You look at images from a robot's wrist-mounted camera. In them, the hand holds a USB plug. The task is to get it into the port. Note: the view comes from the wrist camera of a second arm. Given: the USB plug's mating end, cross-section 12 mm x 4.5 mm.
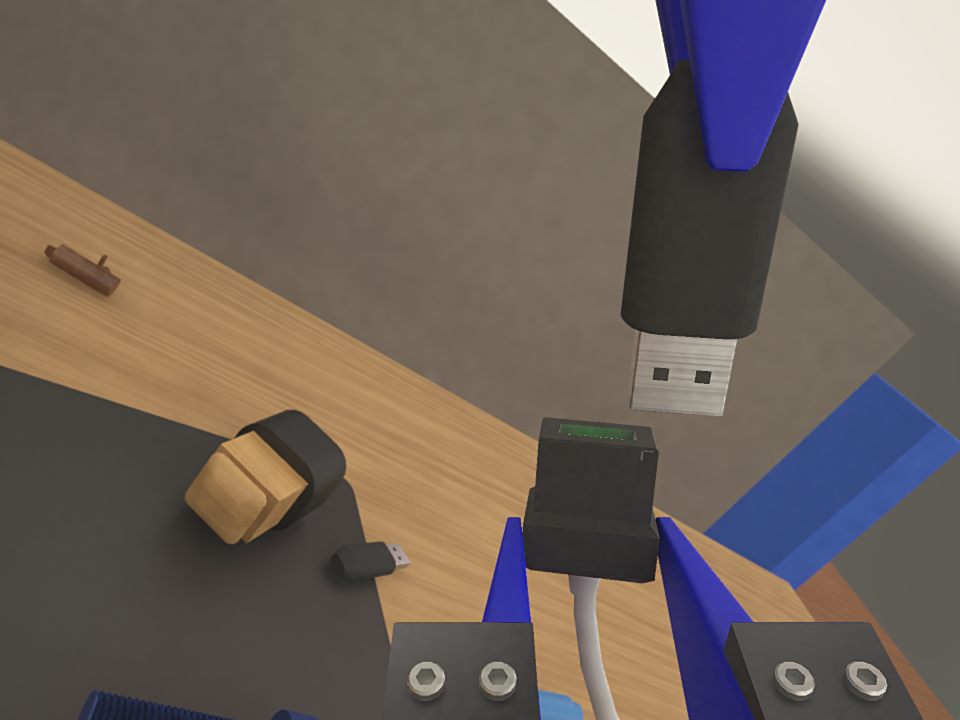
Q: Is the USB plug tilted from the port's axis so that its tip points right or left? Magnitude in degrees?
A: 1° left
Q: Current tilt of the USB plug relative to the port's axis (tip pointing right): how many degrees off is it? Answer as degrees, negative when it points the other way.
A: -1
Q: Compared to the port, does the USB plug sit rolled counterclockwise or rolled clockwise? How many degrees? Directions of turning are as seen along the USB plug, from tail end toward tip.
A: 2° counterclockwise
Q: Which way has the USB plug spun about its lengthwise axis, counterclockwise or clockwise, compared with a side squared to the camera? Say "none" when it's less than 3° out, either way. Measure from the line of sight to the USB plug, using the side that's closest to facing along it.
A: counterclockwise
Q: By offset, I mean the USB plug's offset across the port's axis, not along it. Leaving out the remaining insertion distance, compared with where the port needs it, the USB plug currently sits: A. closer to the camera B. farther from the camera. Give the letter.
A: A
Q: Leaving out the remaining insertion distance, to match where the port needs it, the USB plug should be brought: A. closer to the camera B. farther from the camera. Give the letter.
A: B
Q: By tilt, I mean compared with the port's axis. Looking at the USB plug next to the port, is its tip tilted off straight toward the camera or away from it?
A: Its tip is tilted off away from the camera.
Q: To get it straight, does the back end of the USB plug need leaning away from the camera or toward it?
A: Away from the camera
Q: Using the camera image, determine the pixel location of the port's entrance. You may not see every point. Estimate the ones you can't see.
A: (597, 431)
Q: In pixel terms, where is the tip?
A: (673, 406)
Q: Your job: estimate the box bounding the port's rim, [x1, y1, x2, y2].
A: [559, 423, 637, 440]
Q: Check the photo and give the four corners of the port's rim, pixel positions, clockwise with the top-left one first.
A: (560, 423), (634, 430), (637, 440), (559, 433)
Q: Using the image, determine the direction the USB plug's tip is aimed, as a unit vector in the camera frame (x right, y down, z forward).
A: [-0.02, 0.90, 0.43]
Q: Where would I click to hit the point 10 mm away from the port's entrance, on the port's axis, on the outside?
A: (603, 374)
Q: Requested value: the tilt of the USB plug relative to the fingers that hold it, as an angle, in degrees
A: 17
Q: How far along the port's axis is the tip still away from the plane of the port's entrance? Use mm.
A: 12 mm
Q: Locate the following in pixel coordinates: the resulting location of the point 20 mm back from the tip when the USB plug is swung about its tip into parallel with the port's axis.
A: (691, 256)
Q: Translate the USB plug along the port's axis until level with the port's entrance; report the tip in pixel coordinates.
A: (663, 487)
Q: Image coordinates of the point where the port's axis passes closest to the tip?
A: (604, 364)
